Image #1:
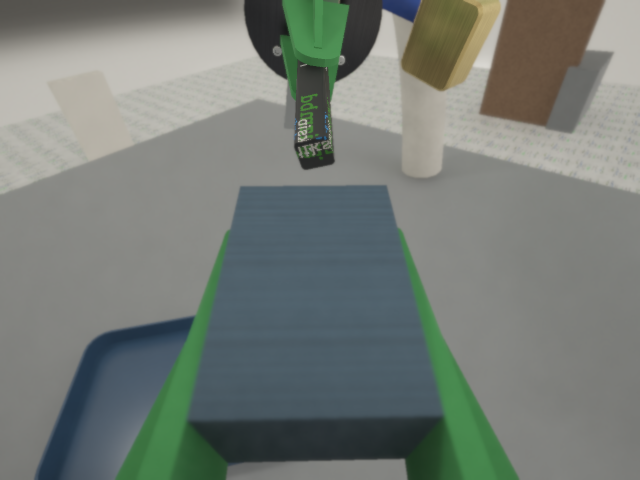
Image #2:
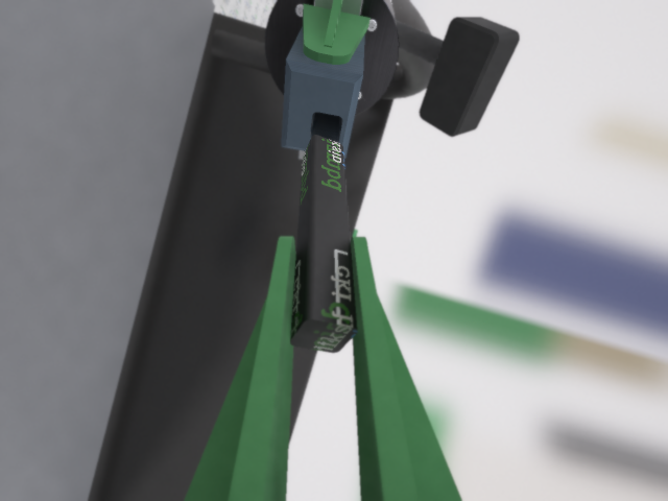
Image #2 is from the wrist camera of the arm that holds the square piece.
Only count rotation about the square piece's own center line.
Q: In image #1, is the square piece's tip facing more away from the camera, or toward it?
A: toward
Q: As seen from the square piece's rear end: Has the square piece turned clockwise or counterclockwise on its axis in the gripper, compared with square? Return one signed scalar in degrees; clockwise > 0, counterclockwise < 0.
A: 22
